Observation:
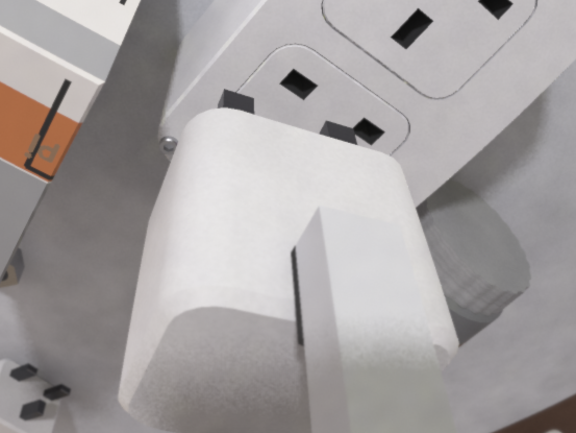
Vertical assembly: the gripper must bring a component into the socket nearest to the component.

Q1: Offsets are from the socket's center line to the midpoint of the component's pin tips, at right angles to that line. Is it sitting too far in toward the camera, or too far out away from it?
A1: Too far in toward the camera
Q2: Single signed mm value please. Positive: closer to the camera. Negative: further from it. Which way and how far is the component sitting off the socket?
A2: 8.5
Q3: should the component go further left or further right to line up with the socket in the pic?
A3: further right
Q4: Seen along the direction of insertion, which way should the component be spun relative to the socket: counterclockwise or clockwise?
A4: It should be spun clockwise.
